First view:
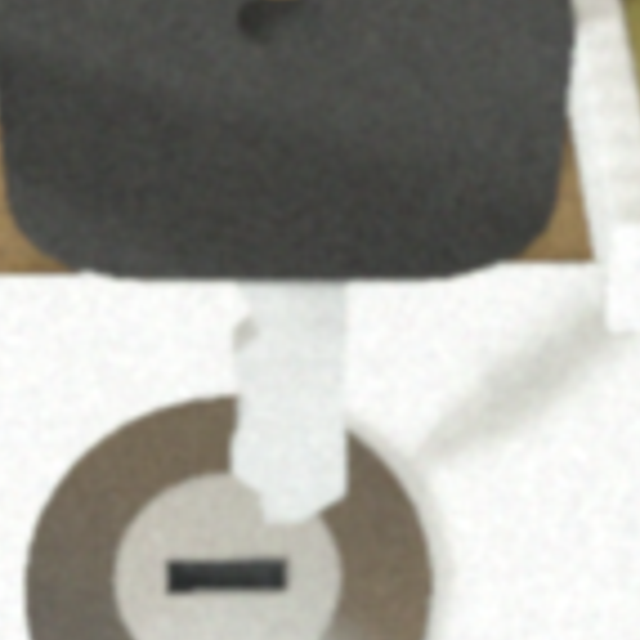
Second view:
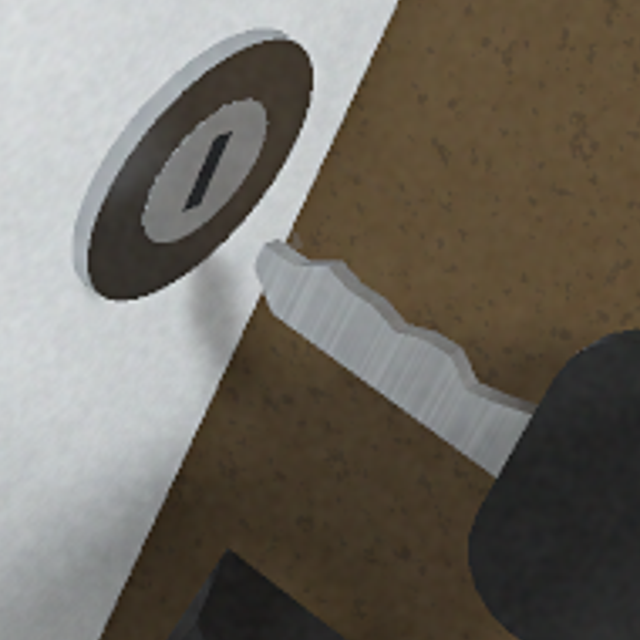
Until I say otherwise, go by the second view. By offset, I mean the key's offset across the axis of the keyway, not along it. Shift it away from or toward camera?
Toward
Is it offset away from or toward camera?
Away
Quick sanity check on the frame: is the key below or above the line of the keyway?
Below
